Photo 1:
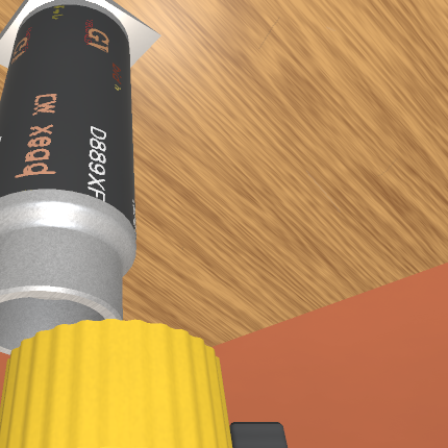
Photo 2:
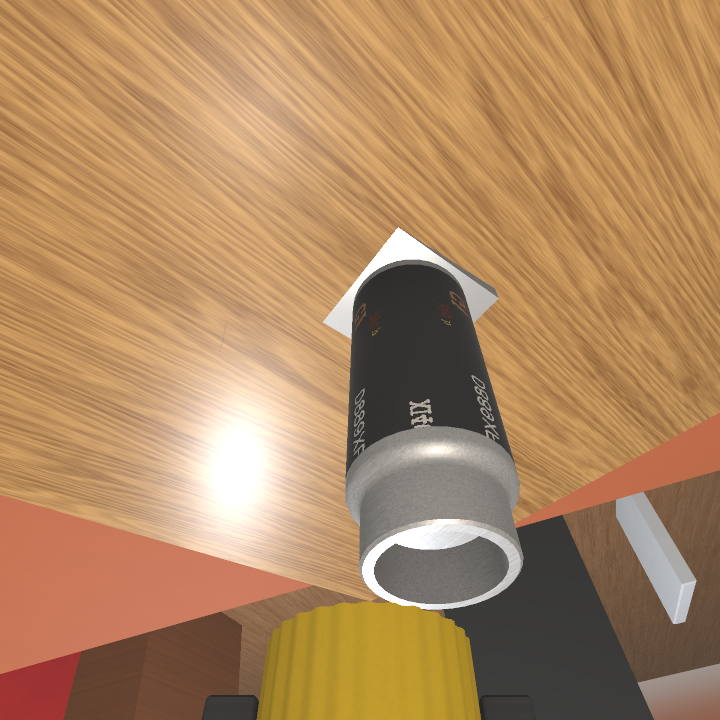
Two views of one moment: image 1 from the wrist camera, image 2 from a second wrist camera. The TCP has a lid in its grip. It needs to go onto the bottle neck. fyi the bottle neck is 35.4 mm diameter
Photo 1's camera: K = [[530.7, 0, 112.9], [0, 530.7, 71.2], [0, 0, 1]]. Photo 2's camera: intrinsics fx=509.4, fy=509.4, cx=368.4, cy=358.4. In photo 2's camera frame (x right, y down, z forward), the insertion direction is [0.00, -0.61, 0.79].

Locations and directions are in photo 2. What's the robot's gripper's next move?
Shift the lid 16 mm right and 8 mm closer to the camera. Then guide it straight on.
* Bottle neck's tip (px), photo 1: (44,328)
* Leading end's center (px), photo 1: (113,370)
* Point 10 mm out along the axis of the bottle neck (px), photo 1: (39,376)
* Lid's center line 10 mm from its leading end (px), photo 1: (113,428)
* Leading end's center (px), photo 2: (368,649)
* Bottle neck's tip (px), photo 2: (440,570)
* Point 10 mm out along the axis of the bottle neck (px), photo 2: (446,617)
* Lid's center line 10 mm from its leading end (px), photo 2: (368,705)
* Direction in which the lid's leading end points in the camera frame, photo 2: [0.00, -0.63, 0.78]
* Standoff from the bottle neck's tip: 12 mm
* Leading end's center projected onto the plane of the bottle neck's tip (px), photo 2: (368,592)
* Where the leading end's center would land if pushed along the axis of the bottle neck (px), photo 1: (113,309)

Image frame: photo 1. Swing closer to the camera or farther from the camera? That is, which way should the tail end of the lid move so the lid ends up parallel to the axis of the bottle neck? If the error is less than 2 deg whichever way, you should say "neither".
neither

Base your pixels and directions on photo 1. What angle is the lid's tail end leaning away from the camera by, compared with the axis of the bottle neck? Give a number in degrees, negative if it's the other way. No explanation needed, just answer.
-1
